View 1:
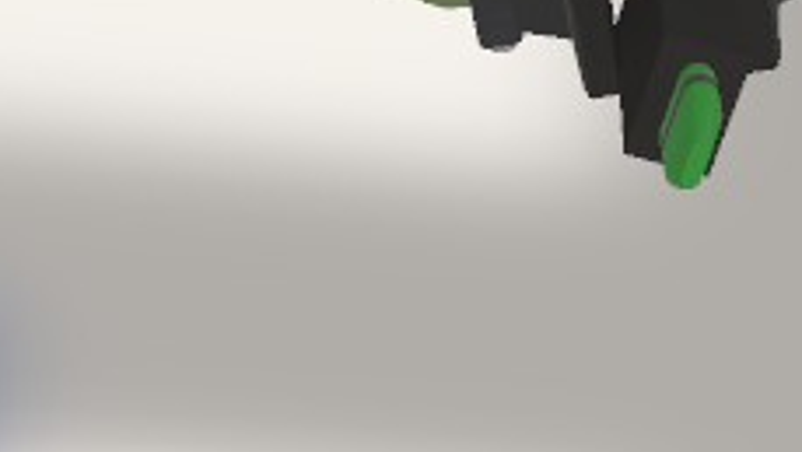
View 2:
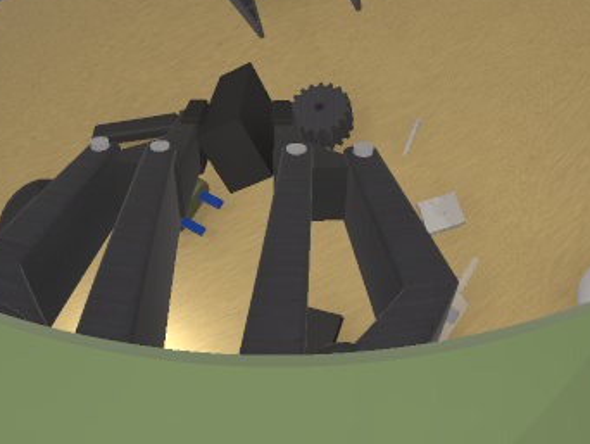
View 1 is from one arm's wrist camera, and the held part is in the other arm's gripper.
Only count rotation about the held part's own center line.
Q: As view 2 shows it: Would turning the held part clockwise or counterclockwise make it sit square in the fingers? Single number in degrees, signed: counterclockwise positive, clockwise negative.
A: -27

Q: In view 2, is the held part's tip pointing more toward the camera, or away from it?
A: away

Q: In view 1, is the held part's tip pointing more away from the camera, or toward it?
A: toward

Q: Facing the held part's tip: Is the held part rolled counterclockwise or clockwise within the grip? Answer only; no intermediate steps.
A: clockwise
